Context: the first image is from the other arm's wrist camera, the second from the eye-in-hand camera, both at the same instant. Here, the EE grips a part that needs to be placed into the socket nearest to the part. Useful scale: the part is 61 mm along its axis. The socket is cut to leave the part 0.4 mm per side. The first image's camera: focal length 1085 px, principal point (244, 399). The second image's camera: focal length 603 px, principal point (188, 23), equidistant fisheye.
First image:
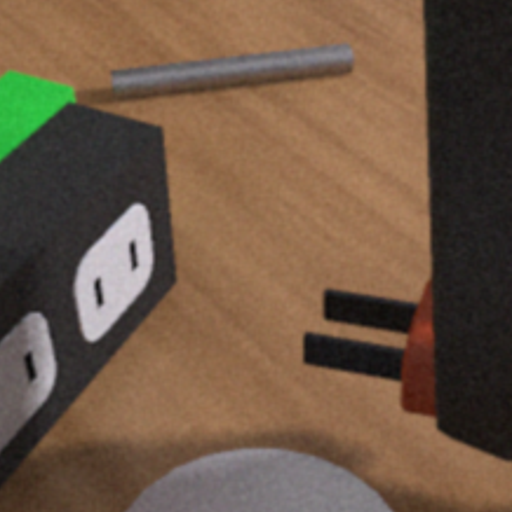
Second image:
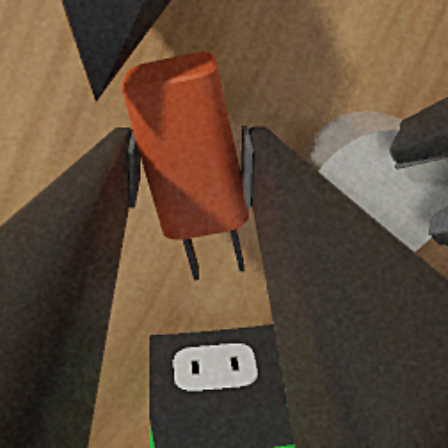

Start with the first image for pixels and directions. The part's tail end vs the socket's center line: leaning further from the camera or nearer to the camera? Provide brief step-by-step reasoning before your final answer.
Tip at (313, 325)
20 mm back along its center line: (426, 344)
If it were straight, that would be at (420, 360)
The difference has a component of 1.8 px further from the camera
At about 1.17 px/mm, that's 1.8 / 1.17 = 1.5 mm
Its tail end leans asin(1.5 / 20) = 4° that way, so its tip points nearer to the camera
Final answer: further

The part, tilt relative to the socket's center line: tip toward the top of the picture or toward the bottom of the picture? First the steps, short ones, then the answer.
Tip at (313, 325)
20 mm back along its center line: (426, 344)
If it were straight, that would be at (420, 360)
The difference has a component of 16.5 px toward the top of the picture
At about 5.85 px/mm, that's 16.5 / 5.85 = 2.8 mm
Its tail end leans asin(2.8 / 20) = 8° that way, so its tip points toward the bottom of the picture
Final answer: down

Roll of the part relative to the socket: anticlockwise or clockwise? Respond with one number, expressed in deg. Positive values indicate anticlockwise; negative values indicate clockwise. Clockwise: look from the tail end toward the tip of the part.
-3

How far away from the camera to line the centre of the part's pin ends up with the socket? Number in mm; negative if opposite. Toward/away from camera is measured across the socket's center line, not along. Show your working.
The first image: tip at (313, 325), socket at (116, 273)
The second image: tip at (219, 270), socket at (215, 365)
Let g be the gap along the axis, d the offset away from the first image's camera, and s the offset downward in the first image
s ≈ -2.4 mm
In the first image it looks 35.6 mm out along the axis: 0.88 g + 0.47 d = 35.6
In the second image it looks 2.8 mm across the axis (right is positive): -0.73 d + 0.68 s = 2.8
Solving: g = 43.7 mm, d = -6.1 mm
Final answer: +6.1
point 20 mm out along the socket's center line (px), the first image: (206, 303)
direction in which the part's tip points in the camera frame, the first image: [-0.95, -0.19, 0.27]
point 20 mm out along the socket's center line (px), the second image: (212, 320)
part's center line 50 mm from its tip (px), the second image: (178, 111)
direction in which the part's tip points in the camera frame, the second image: [0.22, 0.95, 0.24]
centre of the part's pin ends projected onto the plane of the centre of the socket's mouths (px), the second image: (224, 377)
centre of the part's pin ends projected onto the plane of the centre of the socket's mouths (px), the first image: (105, 257)
